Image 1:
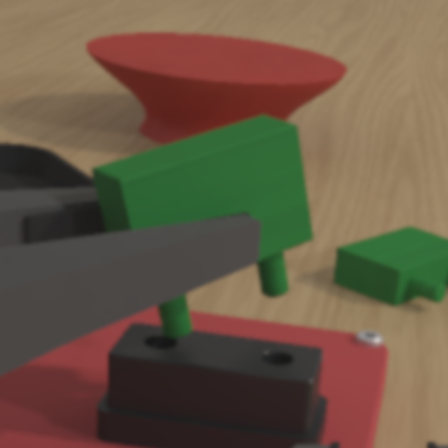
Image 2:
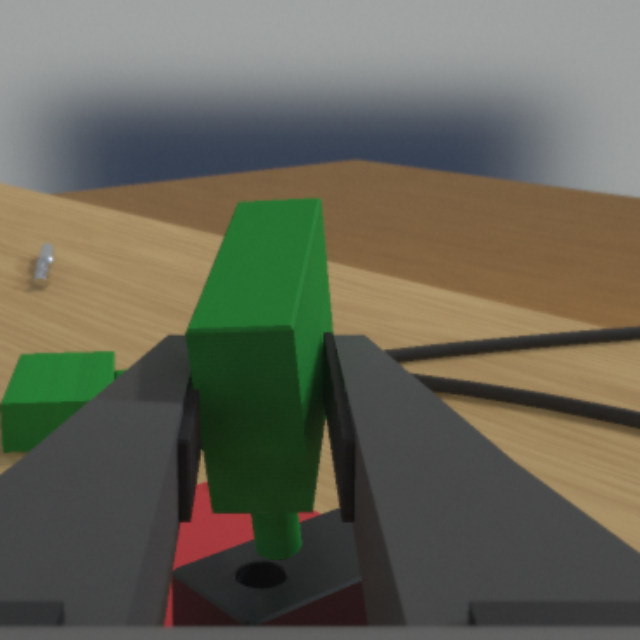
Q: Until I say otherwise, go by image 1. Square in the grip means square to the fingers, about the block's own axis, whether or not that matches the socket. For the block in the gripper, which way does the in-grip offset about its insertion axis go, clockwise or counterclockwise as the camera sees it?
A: clockwise
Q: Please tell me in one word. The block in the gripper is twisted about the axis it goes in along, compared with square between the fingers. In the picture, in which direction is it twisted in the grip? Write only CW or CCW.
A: CW
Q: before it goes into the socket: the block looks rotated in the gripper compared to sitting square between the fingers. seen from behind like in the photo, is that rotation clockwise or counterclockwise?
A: clockwise
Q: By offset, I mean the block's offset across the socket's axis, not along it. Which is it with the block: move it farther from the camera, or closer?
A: Move it closer to the camera, 8.5 mm.
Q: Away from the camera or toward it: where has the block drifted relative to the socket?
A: Away from it
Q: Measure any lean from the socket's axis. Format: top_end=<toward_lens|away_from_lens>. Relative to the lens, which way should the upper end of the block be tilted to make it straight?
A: top_end=away_from_lens
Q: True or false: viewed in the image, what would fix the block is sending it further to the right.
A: False
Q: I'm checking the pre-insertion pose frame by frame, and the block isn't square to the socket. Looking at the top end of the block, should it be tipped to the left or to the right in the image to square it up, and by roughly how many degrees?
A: To the right, about 13°
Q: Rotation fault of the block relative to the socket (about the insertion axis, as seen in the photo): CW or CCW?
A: CCW
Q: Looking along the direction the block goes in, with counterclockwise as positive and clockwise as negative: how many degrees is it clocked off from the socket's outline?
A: 44°
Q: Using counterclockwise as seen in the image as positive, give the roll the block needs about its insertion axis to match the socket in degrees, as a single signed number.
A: -44
